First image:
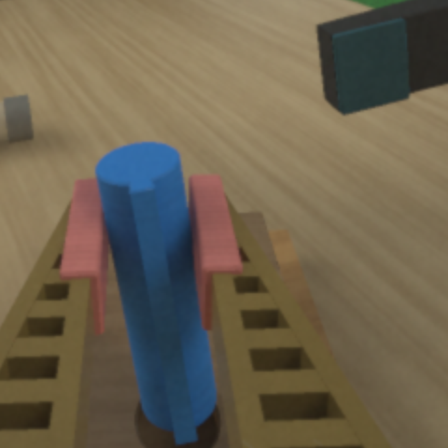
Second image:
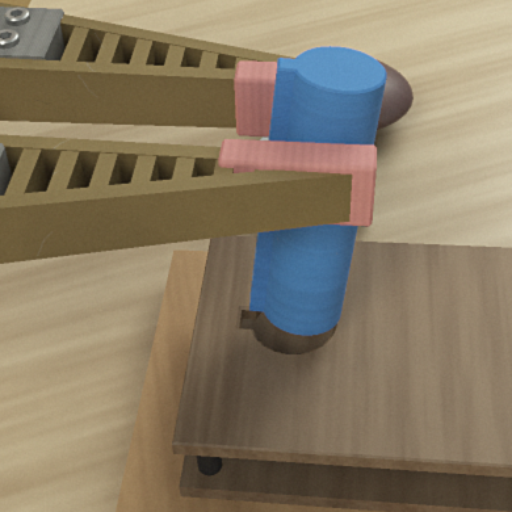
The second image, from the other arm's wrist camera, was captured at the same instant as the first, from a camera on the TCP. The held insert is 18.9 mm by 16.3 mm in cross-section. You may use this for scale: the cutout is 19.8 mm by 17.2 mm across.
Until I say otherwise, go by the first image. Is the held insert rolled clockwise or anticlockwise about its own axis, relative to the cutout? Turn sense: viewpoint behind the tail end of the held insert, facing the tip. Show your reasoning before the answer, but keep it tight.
Across its tip, its midline runs from (142,404) to (215,389)
Matched to the cutout, that would run from (141,401) to (216,392)
So it's rolled about 5° anticlockwise
Final answer: Anticlockwise
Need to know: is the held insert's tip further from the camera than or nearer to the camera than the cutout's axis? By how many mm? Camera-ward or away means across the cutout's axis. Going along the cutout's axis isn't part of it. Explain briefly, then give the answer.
The first image: tip at (179,397), cutout at (177,418)
The second image: tip at (301,309), cutout at (293,319)
Let g be the gap along the axis, d the offset away from the first image's camera, and s the offset to the right in the first image
s ≈ 0.4 mm
In the first image it looks 3.9 mm out along the axis: 0.56 g + 0.83 d = 3.9
In the second image it looks 2.2 mm out along the axis: 0.65 g - 0.11 d - 0.75 s = 2.2
Solving: g = 4.2 mm, d = 1.9 mm
Final answer: 1.9 mm further
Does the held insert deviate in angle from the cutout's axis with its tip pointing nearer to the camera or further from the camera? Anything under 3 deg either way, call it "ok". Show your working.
If it were straight, the held insert would be seen about 36° from end-on
It's seen about 43° from end-on
Its tail end leans 43 - 36 = 7° further from the camera, so its tip points nearer to the camera
Final answer: Nearer
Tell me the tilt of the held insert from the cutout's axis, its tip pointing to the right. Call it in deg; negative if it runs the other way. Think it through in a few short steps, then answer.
Tip at (179,397)
50 mm back along its center line: (142,190)
If it were straight, that would be at (176,206)
The difference has a component of 34.4 px to the left
At about 5.38 px/mm, that's 34.4 / 5.38 = 6.4 mm
Its tail end leans asin(6.4 / 50) = 7° that way, so its tip points to the right
Final answer: +7
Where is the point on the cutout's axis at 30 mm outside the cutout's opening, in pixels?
(175,314)
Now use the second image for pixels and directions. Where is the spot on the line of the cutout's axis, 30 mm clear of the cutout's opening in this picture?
(290,216)
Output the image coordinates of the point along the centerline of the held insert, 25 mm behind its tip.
(316,212)
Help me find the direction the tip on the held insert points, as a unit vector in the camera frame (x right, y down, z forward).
[-0.08, 0.80, 0.60]
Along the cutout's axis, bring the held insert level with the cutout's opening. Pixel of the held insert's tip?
(301,322)
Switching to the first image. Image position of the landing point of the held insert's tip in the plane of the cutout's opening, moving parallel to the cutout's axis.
(179,410)
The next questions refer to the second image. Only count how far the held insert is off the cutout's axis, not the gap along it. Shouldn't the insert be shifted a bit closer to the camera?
No
